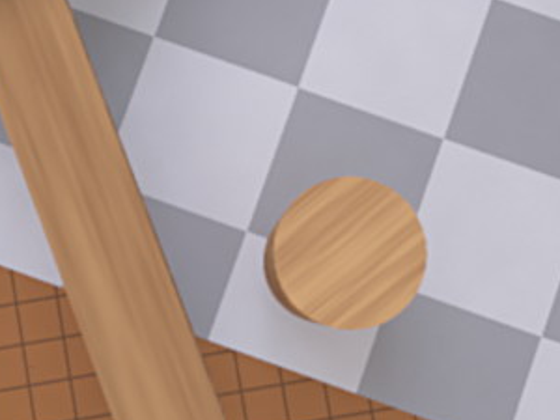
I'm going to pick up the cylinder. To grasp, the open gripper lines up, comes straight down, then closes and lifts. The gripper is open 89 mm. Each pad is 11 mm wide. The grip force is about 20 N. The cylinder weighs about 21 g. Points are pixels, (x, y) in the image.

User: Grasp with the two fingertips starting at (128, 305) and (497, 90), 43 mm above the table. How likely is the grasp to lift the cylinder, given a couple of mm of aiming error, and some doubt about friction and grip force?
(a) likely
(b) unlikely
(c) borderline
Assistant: c
